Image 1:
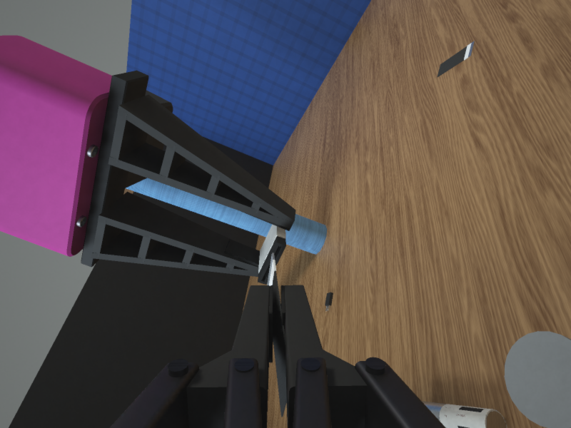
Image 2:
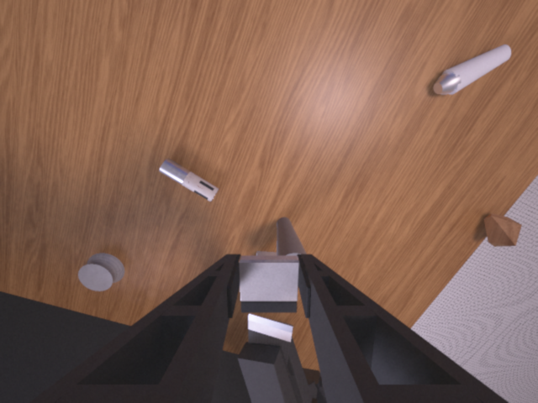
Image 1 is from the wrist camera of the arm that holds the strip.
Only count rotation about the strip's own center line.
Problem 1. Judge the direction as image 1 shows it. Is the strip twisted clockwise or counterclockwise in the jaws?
Clockwise
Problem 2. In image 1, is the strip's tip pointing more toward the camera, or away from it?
Away
